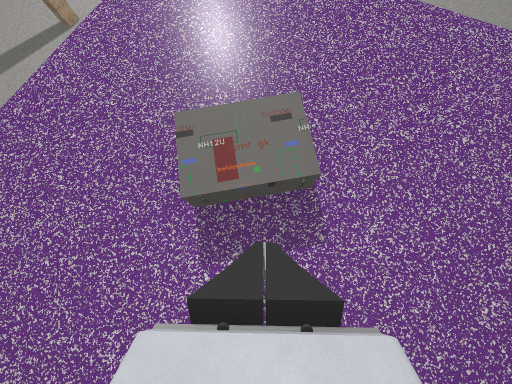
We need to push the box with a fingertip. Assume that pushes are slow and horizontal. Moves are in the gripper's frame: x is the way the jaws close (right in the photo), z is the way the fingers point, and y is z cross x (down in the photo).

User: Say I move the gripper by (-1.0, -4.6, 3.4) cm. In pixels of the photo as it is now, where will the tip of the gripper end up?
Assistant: (251, 174)

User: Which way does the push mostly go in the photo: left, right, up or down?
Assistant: up

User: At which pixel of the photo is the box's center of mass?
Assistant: (245, 151)

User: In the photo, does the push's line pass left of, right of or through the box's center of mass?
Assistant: Through it

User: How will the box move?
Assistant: It slides along with almost no turn.
